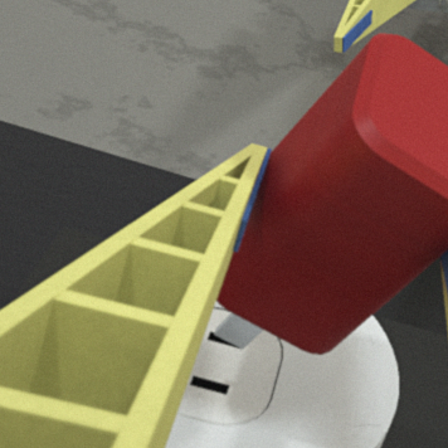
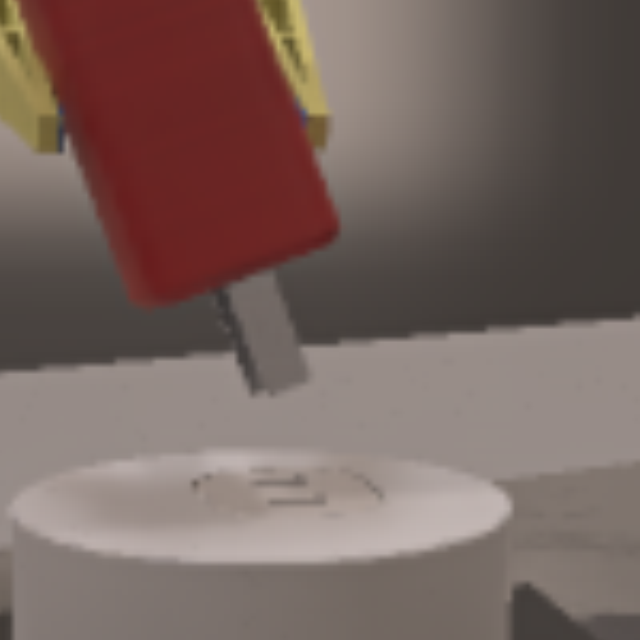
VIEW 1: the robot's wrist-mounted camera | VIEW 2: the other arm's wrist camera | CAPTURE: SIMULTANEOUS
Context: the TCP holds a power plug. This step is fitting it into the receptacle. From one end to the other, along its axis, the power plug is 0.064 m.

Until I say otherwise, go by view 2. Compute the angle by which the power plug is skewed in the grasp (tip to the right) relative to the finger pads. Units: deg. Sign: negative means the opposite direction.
+19
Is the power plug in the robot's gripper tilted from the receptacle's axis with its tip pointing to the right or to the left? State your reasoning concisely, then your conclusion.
Tip at [280, 388]
50 mm back along its center line: [149, 41]
If it were straight, that would be at [282, 17]
The difference has a component of 134.2 px to the left
At about 7.52 px/mm, that's 134.2 / 7.52 = 17.8 mm
Its tail end leans asin(17.8 / 50) = 21° that way, so its tip points to the right
=> right
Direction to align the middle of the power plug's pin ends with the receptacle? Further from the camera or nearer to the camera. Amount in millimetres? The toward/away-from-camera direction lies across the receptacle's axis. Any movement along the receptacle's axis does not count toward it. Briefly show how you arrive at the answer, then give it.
View 2: tip at [280, 388], receptacle at [287, 490]
View 1: tip at [237, 313], receptacle at [218, 362]
Let g be the gap along the axis, d the offset away from view 2's camera, and s the offset to the right in view 2
s ≈ -1.0 mm
In view 2 it looks 13.9 mm out along the axis: 0.98 g + 0.22 d = 13.9
In view 1 it looks 9.4 mm out along the axis: 0.7 g - 0.69 d + 0.16 s = 9.4
Solving: g = 14.1 mm, d = 0.4 mm
=> 0.4 mm nearer
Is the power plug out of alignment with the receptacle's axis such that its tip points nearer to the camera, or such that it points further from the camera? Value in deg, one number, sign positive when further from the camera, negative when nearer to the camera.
-5
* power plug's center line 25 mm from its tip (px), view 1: [306, 244]
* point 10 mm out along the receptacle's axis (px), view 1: [229, 325]
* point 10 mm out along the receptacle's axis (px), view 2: [288, 419]
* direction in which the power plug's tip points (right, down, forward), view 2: [0.35, 0.93, 0.10]
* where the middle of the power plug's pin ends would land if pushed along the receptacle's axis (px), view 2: [280, 489]
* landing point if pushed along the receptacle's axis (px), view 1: [221, 365]
